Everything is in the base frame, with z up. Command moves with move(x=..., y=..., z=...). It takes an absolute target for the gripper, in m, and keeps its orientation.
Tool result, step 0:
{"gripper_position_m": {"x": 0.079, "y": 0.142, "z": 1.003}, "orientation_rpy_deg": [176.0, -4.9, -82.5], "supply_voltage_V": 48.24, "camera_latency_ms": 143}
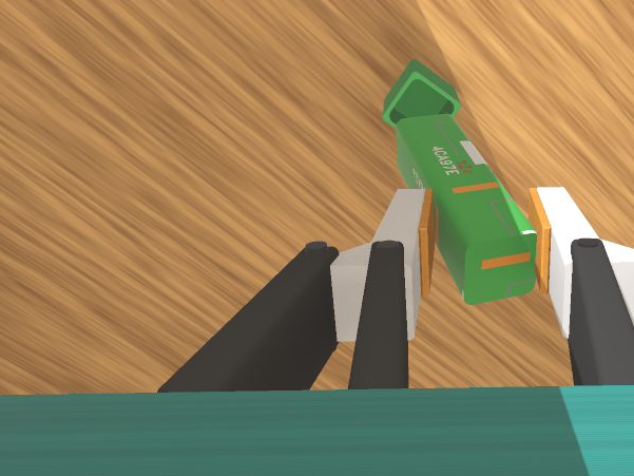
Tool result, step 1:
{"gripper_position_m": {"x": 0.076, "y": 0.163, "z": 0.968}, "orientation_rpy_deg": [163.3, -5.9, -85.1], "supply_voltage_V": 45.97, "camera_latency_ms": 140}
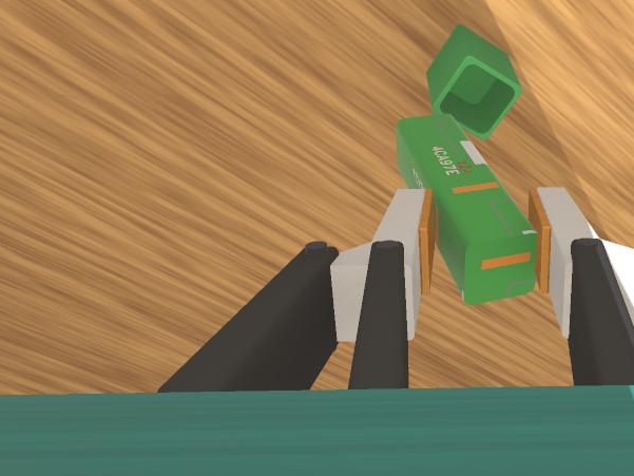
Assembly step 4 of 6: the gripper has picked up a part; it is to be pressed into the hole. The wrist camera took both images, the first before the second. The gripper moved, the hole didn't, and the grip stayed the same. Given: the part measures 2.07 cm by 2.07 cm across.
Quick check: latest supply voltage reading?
45.97 V
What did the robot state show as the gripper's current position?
{"x": 0.076, "y": 0.163, "z": 0.968}
